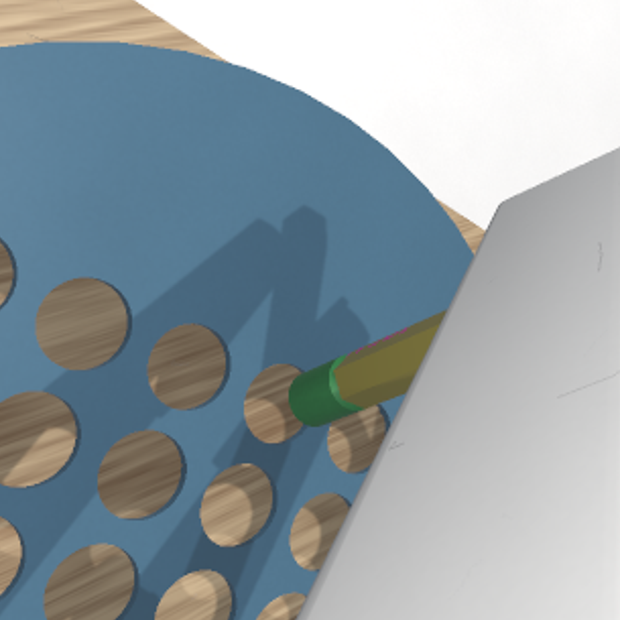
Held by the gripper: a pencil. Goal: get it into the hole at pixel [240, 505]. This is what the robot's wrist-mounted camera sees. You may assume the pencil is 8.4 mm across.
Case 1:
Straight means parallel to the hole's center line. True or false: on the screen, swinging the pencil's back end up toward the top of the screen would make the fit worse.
True

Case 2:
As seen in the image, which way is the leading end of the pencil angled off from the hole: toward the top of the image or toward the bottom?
bottom

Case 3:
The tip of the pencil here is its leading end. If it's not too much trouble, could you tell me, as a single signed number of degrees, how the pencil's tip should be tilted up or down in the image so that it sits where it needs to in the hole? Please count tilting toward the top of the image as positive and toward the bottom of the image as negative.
+18°

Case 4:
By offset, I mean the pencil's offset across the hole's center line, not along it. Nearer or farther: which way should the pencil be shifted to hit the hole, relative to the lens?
Nearer

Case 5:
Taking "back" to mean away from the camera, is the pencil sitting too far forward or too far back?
too far back

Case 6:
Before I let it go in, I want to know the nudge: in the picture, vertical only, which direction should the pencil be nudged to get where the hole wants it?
Down

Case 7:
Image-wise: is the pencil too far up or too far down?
Too far up

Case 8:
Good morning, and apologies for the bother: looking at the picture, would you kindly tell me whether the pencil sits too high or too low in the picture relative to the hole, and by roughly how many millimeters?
Too high, by 17 mm
